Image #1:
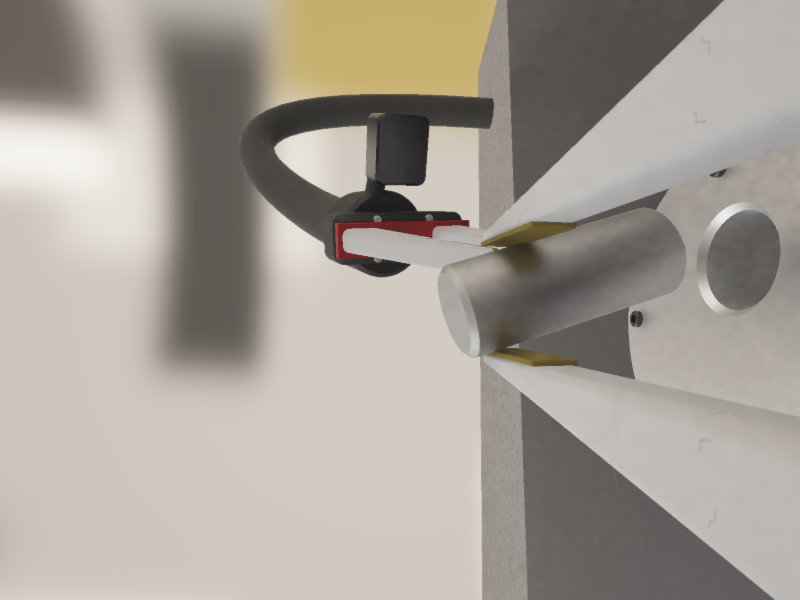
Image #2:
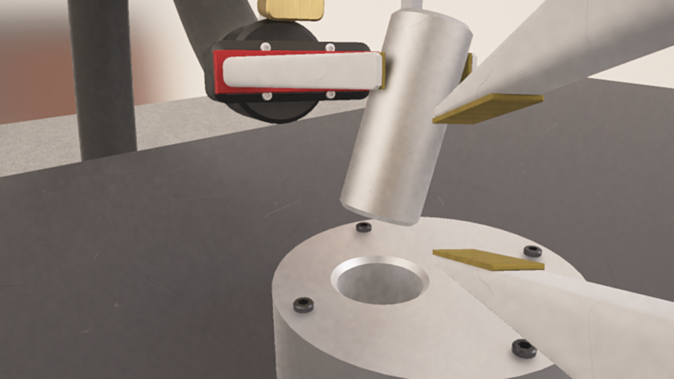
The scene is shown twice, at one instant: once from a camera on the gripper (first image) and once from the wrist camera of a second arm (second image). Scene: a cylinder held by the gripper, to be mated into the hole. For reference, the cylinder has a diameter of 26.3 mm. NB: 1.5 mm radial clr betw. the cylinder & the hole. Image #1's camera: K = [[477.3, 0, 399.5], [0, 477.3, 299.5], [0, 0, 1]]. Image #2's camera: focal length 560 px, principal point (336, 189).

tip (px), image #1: (655, 250)
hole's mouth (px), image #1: (733, 259)
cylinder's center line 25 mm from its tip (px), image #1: (579, 274)
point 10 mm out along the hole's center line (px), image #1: (699, 257)
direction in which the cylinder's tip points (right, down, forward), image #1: [0.95, -0.29, 0.16]
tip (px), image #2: (377, 215)
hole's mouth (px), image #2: (379, 278)
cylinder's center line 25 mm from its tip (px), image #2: (399, 140)
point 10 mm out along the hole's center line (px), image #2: (380, 251)
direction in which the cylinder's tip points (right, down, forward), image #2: [-0.27, 0.96, 0.10]
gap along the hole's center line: 23.4 mm
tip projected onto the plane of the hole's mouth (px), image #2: (376, 279)
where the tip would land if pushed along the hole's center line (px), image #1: (733, 255)
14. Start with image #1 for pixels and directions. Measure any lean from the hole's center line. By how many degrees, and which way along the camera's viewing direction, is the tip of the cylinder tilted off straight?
11° away from the camera
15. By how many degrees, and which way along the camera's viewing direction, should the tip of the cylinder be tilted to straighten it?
11° toward the camera
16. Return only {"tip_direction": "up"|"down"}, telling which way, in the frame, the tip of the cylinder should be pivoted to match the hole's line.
{"tip_direction": "down"}
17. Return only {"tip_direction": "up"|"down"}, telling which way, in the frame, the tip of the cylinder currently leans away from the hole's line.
{"tip_direction": "up"}
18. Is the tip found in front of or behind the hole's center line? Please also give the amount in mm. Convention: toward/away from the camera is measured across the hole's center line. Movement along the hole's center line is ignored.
behind, 0.3 mm
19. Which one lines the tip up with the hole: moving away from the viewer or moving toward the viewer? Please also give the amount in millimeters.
toward, 0.3 mm
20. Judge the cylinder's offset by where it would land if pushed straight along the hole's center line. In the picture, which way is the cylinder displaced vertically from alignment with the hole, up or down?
Up
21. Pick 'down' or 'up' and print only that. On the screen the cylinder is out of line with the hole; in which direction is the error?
up
